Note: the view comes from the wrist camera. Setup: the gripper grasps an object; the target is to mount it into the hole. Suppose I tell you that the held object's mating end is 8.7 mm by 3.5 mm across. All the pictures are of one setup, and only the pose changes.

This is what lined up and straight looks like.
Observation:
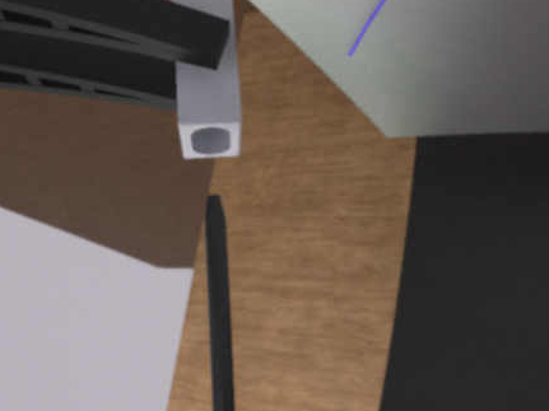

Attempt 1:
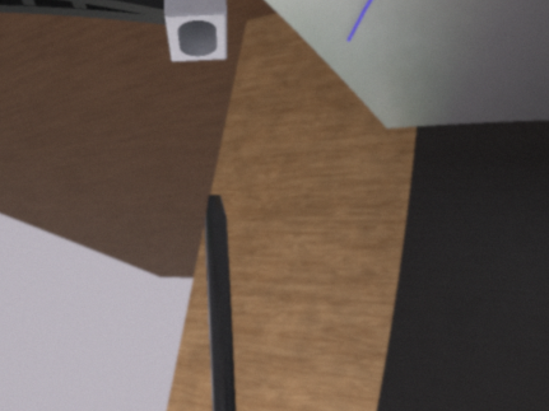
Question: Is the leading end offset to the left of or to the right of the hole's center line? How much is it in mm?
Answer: right, 1.6 mm
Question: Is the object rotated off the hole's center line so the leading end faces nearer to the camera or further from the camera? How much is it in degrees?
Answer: nearer, 1°
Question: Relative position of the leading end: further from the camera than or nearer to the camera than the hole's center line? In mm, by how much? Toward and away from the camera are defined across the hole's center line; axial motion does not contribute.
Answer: further, 5.3 mm
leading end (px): (214, 199)
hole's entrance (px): (197, 39)
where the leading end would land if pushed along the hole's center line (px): (207, 54)
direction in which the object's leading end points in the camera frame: [-0.04, -1.00, 0.09]
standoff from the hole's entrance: 28.1 mm

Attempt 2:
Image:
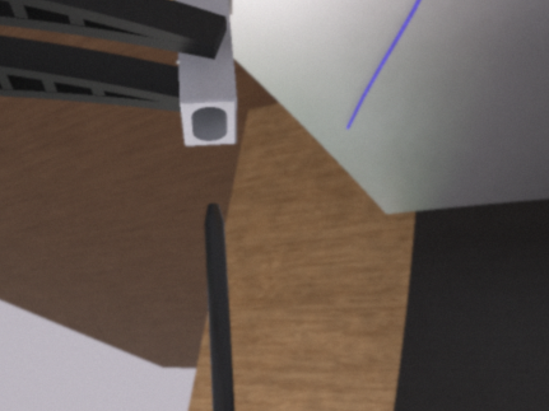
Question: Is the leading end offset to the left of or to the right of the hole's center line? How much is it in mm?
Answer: left, 0.1 mm
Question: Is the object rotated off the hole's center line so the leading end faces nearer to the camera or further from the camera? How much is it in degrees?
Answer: 0°
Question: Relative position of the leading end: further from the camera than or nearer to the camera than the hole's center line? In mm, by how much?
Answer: nearer, 0.6 mm
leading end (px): (213, 209)
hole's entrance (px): (209, 124)
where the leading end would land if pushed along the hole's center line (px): (208, 122)
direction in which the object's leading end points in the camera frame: [-0.04, -0.97, 0.25]
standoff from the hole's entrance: 18.2 mm

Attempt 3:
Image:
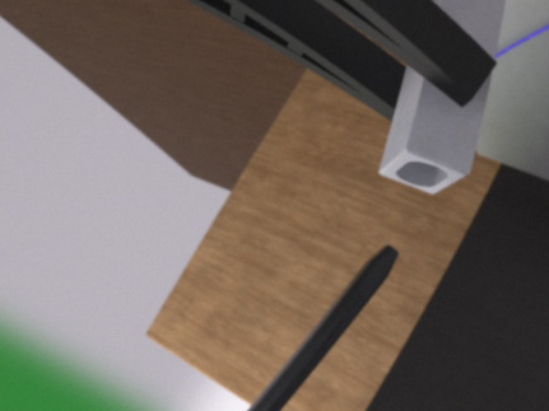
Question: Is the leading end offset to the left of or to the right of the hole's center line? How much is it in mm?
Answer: left, 1.3 mm
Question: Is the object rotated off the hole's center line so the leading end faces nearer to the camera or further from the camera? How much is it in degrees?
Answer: nearer, 2°
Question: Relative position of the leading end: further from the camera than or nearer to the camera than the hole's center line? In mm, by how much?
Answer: further, 3.1 mm
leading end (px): (391, 249)
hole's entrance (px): (421, 174)
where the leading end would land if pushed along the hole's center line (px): (411, 178)
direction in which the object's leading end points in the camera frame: [0.61, -0.78, -0.16]
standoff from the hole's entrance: 11.9 mm
